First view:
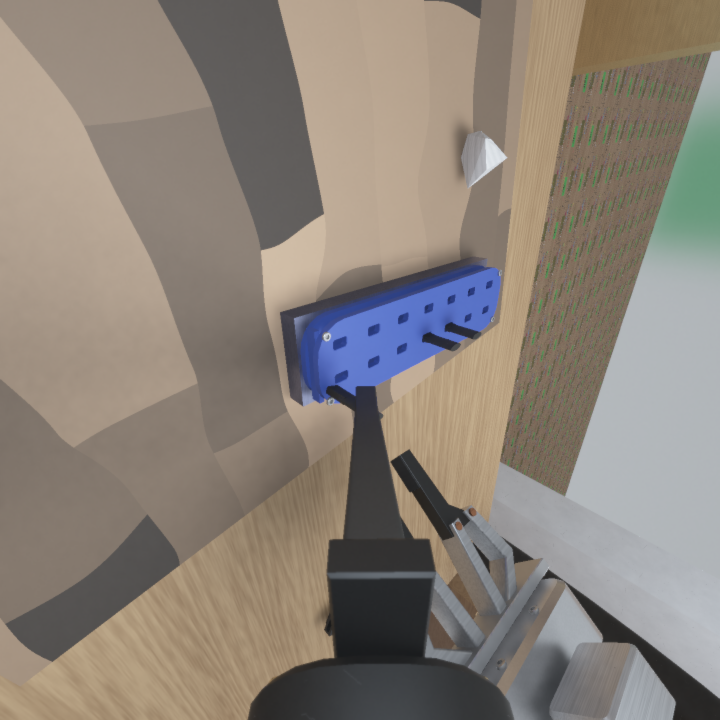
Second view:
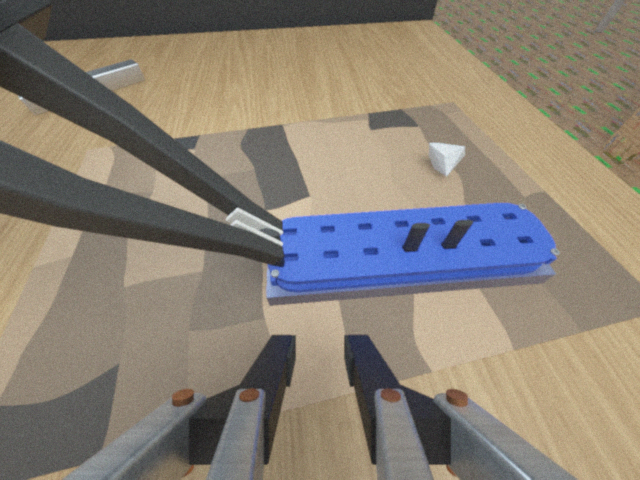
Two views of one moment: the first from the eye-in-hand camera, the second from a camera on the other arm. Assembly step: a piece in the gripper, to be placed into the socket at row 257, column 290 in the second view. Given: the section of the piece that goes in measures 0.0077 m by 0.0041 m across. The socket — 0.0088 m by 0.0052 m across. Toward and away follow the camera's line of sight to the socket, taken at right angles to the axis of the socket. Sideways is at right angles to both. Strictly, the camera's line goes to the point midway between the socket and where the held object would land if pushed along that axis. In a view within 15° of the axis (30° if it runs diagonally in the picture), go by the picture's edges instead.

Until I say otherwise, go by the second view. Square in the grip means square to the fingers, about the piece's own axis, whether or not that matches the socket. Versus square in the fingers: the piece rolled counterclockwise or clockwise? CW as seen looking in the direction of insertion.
Clockwise
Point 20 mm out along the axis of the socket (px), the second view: (287, 236)
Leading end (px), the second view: (278, 263)
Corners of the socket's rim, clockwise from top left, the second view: (283, 253), (298, 252), (298, 260), (283, 261)
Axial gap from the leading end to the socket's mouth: 0.0003 m
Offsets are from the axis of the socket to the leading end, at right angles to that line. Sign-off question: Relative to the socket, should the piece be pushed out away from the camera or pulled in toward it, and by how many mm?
Out away from the camera, 2.8 mm
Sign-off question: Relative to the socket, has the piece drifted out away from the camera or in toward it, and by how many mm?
In toward the camera, 2.8 mm
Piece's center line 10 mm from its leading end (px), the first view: (344, 397)
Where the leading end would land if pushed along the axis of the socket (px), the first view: (331, 388)
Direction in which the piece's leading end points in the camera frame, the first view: [-0.68, -0.37, 0.63]
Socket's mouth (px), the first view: (341, 376)
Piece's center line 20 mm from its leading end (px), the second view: (273, 244)
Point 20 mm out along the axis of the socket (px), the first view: (369, 391)
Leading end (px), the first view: (331, 389)
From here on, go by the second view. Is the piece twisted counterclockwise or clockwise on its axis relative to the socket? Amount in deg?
18° clockwise
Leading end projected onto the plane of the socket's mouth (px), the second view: (278, 263)
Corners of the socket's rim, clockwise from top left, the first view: (334, 375), (348, 369), (348, 378), (335, 384)
